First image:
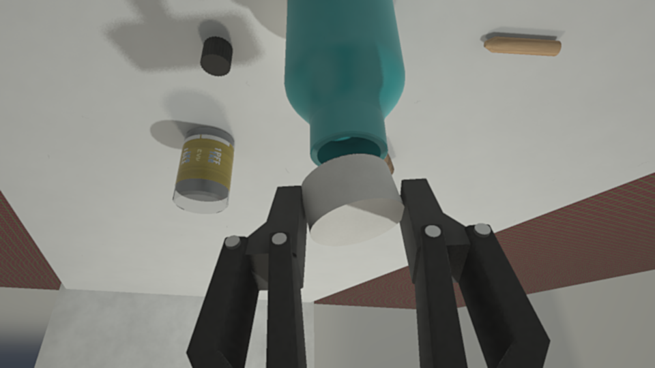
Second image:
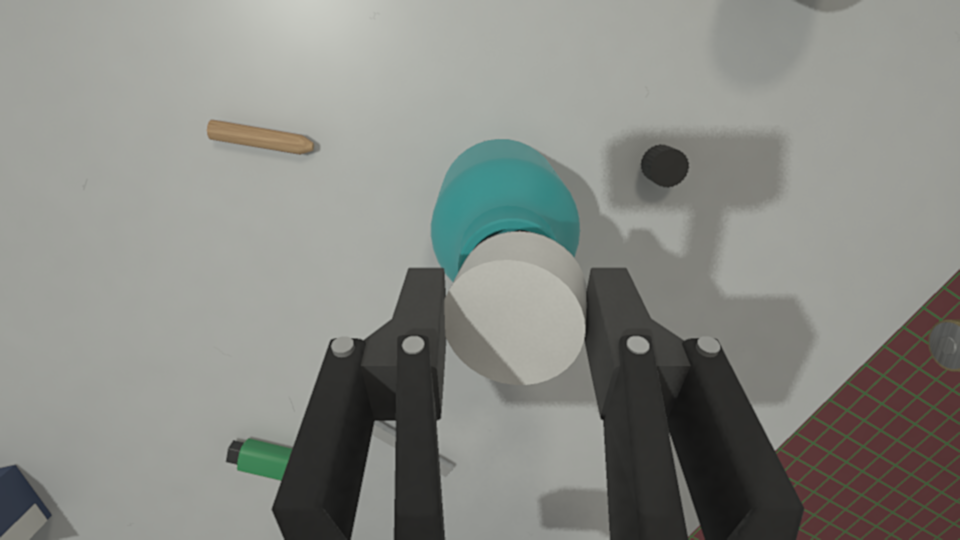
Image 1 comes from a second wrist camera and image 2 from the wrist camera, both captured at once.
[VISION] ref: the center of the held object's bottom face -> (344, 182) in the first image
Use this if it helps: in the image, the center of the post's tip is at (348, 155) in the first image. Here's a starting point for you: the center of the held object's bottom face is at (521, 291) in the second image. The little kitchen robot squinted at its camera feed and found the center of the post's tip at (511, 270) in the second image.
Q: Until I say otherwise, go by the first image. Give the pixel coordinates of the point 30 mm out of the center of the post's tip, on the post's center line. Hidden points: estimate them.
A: (353, 221)
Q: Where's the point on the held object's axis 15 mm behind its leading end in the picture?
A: (354, 214)
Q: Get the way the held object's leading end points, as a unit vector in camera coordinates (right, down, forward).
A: [-0.23, -0.82, 0.53]
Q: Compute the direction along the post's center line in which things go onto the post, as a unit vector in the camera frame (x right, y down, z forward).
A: [-0.03, -0.89, 0.46]
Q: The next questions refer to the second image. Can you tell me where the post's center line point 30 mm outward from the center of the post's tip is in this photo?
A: (517, 312)
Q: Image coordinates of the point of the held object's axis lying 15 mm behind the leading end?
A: (514, 317)
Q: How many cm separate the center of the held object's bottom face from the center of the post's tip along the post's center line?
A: 1.34 cm
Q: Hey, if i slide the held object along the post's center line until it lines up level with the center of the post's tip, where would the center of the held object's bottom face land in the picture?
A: (518, 273)
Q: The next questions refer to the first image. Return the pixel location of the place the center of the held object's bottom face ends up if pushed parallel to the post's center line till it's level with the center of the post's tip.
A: (343, 154)
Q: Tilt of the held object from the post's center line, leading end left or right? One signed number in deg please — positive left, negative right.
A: +12
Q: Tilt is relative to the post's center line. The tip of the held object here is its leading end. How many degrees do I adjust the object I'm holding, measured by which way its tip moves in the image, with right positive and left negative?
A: 12°
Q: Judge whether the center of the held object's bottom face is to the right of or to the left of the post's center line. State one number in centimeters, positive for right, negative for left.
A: -0.23
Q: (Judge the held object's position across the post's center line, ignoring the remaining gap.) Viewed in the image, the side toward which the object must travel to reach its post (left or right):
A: Right
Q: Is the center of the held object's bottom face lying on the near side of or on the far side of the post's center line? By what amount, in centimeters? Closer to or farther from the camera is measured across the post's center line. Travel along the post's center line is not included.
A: near side, 0.12 cm
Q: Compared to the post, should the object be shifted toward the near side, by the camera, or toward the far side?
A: Toward the far side, 1.2 mm.
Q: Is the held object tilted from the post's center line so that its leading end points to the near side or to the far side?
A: far side
